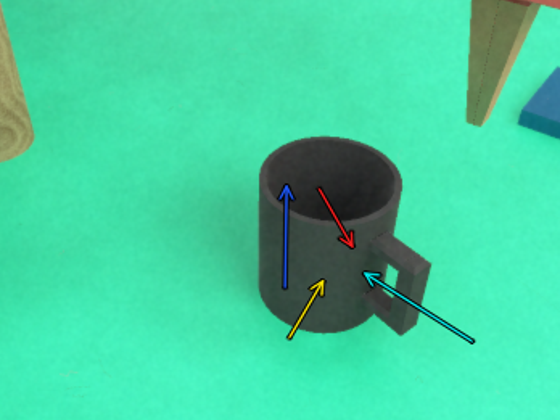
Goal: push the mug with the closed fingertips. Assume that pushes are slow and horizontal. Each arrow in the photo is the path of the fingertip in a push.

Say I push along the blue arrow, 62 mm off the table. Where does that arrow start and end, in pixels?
From (284, 287) to (286, 186)

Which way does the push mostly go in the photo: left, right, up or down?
up

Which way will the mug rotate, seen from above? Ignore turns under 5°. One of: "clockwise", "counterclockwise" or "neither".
clockwise
